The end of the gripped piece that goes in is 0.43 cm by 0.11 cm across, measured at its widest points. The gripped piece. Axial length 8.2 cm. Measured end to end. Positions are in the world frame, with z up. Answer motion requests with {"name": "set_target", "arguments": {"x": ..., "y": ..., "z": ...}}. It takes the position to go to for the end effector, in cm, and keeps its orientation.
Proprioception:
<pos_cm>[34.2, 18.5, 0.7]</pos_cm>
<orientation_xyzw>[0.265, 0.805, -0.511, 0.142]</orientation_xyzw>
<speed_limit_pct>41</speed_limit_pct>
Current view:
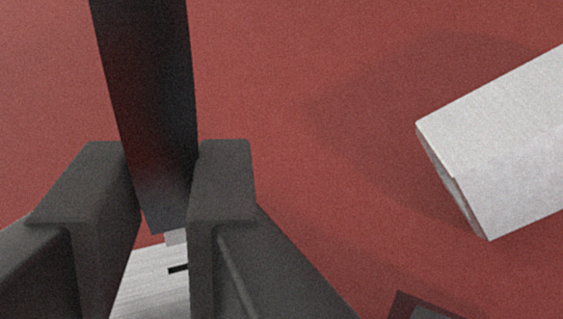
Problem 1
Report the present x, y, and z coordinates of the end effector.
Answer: [34.2, 18.5, 0.7]
